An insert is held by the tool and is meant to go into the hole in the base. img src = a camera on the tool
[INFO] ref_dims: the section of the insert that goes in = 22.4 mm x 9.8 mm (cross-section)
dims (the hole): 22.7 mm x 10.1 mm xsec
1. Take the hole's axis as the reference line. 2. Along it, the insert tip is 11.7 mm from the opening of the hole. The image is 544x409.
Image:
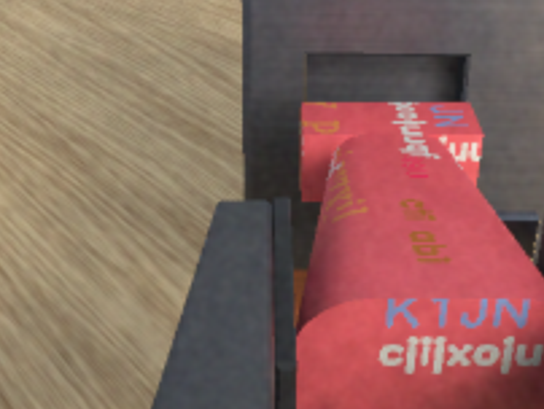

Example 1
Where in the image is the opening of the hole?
[384, 90]
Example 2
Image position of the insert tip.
[382, 133]
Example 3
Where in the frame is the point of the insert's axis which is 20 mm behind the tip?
[400, 212]
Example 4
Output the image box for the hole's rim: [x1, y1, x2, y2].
[306, 56, 466, 124]
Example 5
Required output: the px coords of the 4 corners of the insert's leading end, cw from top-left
[304, 102], [464, 102], [457, 162], [303, 162]
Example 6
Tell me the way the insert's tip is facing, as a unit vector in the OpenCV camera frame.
[0.00, -0.52, 0.86]
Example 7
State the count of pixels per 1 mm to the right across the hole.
6.9
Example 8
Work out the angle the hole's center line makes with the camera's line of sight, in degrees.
19.7
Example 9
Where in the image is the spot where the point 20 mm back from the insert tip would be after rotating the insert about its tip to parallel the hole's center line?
[395, 196]
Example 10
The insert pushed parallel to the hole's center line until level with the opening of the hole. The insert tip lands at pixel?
[376, 103]
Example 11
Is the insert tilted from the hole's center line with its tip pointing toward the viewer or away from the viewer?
toward
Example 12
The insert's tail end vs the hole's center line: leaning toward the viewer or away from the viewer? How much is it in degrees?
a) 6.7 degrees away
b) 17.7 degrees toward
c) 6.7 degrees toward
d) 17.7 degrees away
a
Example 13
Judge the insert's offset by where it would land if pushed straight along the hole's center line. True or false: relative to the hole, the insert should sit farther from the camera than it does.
False
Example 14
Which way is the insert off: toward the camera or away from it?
Away from the camera, 1.7 mm.
